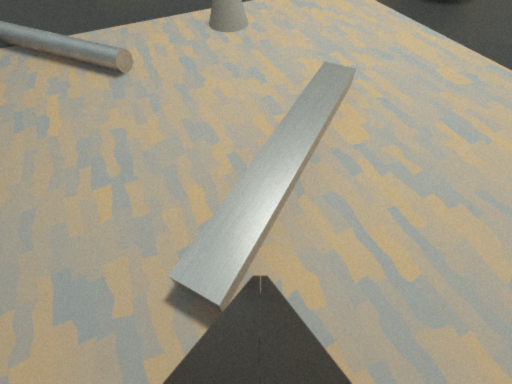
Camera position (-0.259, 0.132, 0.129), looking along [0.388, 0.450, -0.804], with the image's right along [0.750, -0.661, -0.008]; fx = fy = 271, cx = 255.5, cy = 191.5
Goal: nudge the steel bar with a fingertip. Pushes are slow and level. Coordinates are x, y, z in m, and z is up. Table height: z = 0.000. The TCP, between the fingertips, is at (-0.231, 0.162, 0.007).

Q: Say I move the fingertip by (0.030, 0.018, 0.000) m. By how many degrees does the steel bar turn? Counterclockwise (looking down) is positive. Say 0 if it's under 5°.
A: 0
